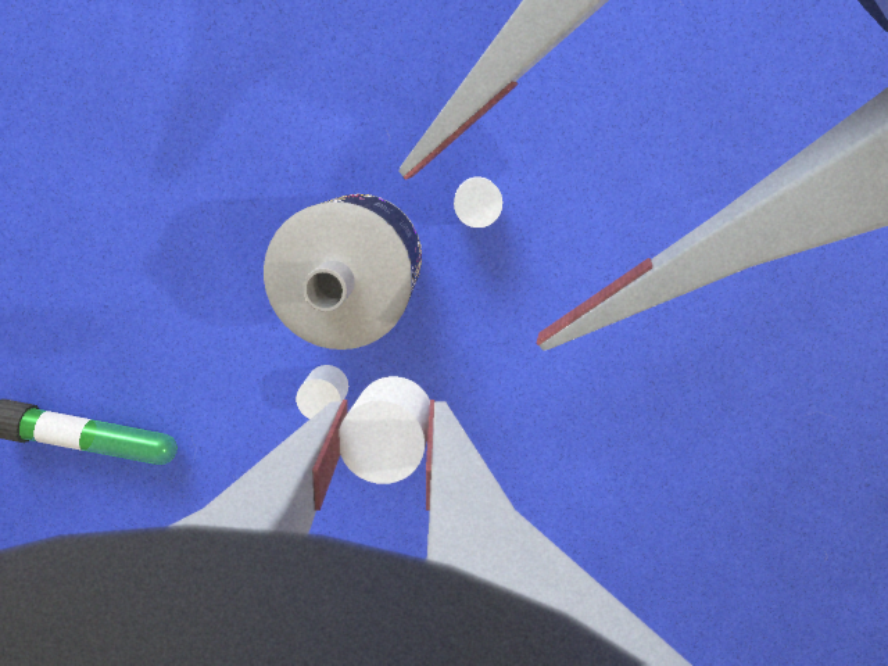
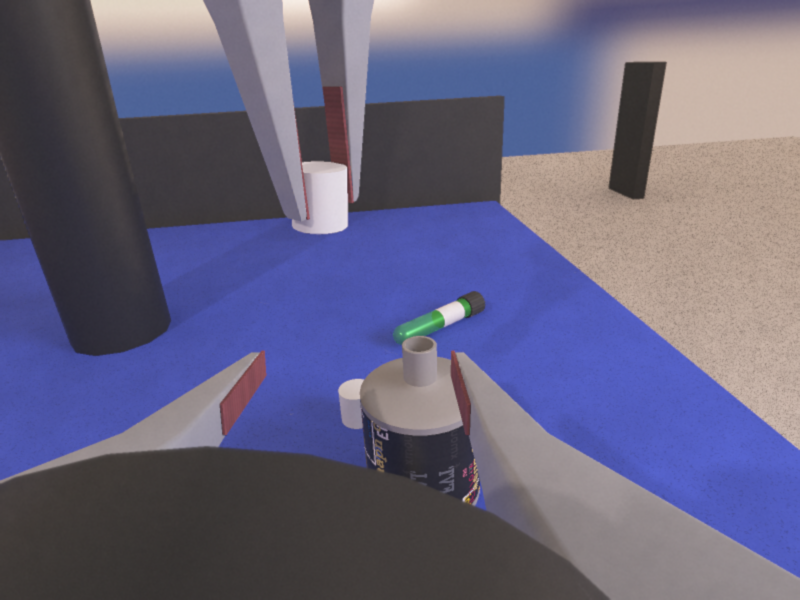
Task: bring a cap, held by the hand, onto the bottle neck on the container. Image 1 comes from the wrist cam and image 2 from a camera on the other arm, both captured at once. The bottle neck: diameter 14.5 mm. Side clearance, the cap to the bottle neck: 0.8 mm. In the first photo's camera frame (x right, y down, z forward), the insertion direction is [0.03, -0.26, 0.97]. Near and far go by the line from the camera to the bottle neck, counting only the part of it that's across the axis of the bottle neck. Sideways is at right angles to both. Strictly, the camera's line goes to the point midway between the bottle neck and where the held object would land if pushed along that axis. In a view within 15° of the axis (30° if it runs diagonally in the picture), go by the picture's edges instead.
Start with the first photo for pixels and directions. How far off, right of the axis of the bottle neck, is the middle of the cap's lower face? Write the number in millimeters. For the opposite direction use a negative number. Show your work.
Leading end at [394, 413], bottle neck at [324, 290]
Gap along the axis ≈ 55.7 mm
Pushed straight on, it lands at [412, 351]
Its miss has a component of 106.6 px right
Scale that way ≈ 3.06 px/mm
Offset = 106.6 / 3.06 = 34.8 mm
So: 34.8

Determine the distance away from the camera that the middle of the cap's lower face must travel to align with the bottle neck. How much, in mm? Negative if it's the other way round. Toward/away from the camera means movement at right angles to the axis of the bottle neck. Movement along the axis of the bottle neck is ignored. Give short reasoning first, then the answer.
The first photo: leading end at [394, 413], bottle neck at [324, 290]
The second photo: leading end at [320, 225], bottle neck at [419, 344]
Let g be the gap along the axis, d the offset away from the first photo's camera, and s the offset to the right in the first photo
s ≈ 34.9 mm
In the first photo it looks 8.7 mm out along the axis: 0.28 g + 0.92 d - 0.27 s = 8.7
In the second photo it looks 42.9 mm out along the axis: 0.86 g + 0.48 d - 0.18 s = 42.9
Solving: g = 55.6 mm, d = 2.8 mm
So: -2.8

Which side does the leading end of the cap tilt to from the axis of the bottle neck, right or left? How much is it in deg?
right, 4°
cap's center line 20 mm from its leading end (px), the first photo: [381, 441]
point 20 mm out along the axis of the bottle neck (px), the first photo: [310, 303]
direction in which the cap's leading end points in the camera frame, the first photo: [0.08, -0.19, 0.98]
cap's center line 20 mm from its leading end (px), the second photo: [317, 168]
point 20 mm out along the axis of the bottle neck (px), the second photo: [417, 301]
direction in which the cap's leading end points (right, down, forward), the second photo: [-0.03, 0.90, 0.44]
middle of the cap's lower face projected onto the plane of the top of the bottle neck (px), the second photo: [336, 359]
